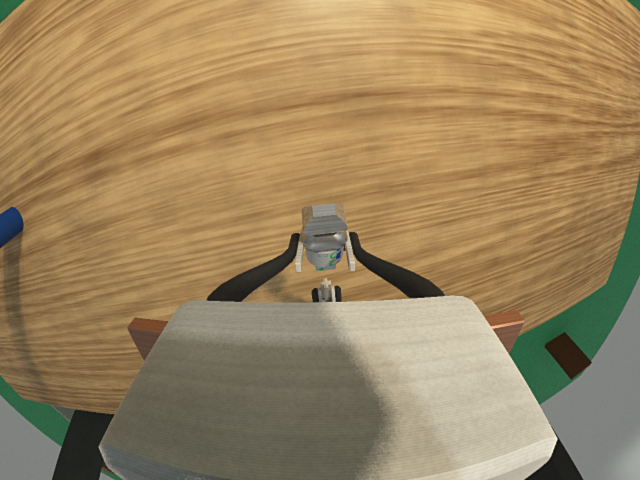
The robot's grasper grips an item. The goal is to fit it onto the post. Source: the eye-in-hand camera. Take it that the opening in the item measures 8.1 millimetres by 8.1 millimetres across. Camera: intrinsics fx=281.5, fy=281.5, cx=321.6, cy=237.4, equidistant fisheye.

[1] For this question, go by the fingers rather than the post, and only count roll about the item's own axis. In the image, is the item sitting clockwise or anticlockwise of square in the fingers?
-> anticlockwise
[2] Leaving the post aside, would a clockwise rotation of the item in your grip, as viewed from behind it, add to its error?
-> No
